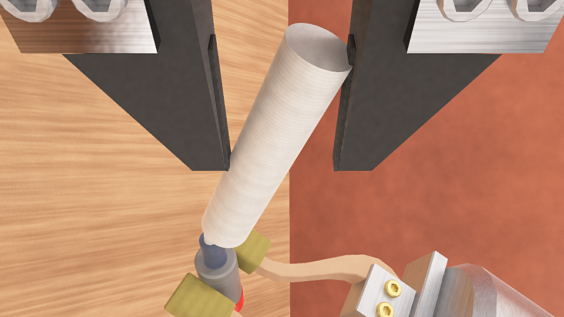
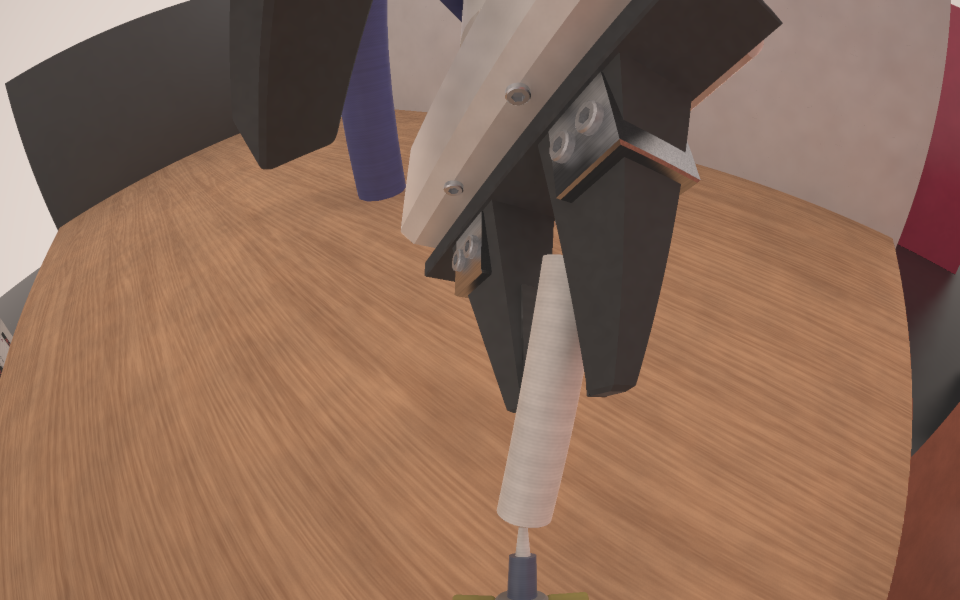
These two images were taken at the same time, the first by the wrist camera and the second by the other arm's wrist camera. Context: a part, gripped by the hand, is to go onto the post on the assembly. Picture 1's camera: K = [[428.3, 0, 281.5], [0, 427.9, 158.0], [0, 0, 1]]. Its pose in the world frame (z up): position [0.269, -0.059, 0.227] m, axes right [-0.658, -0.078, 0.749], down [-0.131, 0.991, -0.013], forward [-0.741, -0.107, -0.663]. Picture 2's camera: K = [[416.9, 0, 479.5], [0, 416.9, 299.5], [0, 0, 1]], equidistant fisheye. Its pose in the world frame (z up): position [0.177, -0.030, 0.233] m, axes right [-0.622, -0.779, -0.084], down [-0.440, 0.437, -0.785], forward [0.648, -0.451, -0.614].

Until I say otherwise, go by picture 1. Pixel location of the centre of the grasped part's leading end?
(225, 226)
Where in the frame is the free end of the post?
(207, 225)
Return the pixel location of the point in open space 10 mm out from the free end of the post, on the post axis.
(201, 200)
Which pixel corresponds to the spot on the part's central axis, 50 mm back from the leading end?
(314, 57)
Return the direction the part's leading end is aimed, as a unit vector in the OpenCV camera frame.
[-0.37, 0.63, 0.69]
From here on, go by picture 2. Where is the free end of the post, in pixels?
(523, 527)
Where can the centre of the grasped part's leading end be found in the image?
(523, 515)
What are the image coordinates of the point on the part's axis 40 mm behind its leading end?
(562, 323)
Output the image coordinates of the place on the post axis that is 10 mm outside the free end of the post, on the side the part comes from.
(523, 483)
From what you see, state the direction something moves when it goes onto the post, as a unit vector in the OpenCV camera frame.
[-0.01, 0.93, -0.37]
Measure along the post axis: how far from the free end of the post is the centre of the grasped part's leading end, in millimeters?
3.5 mm
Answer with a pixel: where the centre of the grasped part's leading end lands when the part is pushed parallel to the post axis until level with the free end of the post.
(523, 531)
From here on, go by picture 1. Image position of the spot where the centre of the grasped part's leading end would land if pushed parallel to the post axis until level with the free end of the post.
(226, 234)
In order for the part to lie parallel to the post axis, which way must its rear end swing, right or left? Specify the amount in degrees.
left, 21°
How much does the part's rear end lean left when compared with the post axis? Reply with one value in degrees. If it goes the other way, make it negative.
-21
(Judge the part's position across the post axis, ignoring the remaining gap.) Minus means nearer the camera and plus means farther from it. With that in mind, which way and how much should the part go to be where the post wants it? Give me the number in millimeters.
+3.9 mm
